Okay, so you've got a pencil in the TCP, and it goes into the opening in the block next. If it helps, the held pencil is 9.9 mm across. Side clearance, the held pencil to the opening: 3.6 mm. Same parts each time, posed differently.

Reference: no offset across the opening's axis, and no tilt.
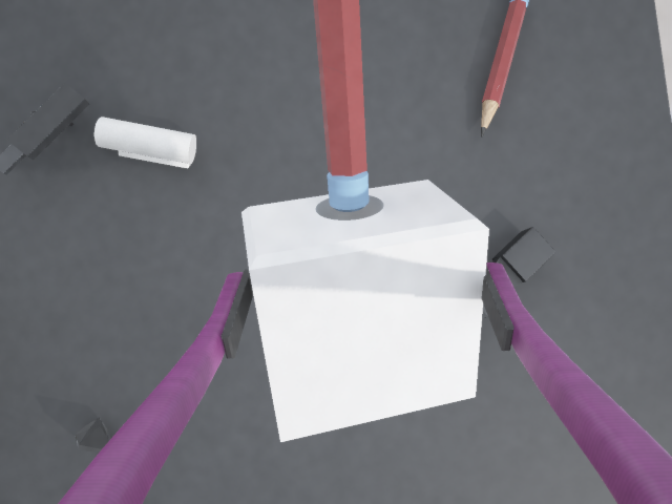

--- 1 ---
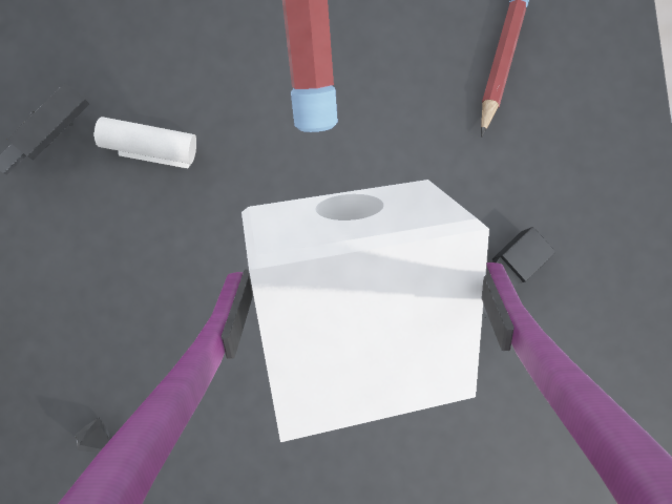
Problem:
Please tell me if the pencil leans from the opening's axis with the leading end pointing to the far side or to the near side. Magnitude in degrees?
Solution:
0°
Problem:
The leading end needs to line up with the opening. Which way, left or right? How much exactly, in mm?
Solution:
right, 6.4 mm
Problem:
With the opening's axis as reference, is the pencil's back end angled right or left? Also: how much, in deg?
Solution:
0°
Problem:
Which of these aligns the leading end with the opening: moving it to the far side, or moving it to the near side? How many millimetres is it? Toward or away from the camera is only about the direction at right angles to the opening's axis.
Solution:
far side, 0.5 mm
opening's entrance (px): (349, 206)
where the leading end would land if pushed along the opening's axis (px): (324, 209)
